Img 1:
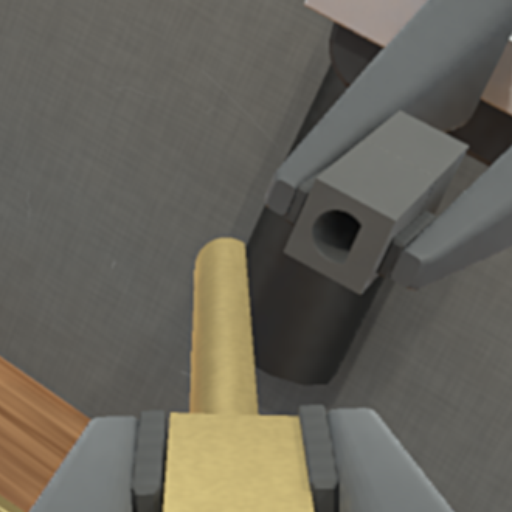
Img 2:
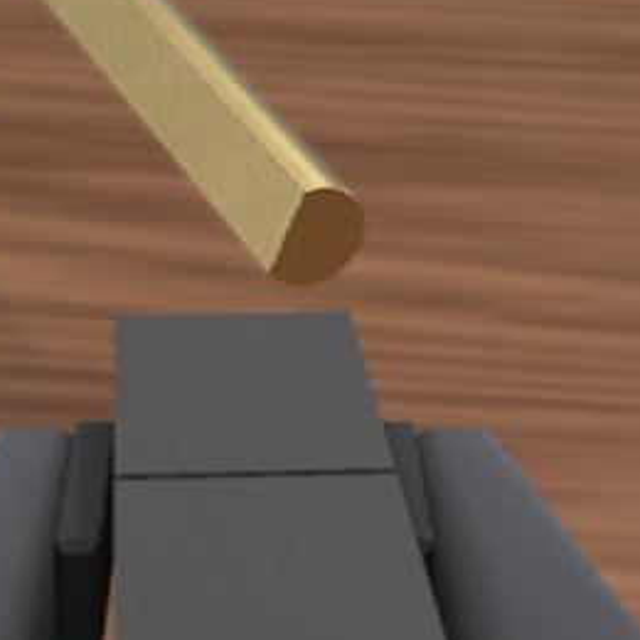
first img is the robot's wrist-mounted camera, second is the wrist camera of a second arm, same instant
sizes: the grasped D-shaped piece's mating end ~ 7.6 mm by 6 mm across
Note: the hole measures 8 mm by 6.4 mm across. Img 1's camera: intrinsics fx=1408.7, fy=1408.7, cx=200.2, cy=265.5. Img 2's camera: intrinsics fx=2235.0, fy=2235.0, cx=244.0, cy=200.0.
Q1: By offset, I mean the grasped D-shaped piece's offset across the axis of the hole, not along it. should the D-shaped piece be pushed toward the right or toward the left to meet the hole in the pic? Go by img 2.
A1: toward the left
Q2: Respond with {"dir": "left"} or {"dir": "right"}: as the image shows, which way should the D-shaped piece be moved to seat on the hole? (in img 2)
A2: {"dir": "left"}
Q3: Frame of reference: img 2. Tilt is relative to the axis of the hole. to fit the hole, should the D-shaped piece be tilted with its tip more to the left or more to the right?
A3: left
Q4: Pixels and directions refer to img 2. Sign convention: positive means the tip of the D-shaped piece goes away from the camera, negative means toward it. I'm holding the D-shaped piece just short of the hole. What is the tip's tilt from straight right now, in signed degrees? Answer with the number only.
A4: 17
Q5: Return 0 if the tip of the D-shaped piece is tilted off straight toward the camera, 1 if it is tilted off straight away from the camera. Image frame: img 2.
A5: 1
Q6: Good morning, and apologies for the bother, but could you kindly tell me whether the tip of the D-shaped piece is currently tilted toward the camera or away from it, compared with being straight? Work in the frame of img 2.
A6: Away
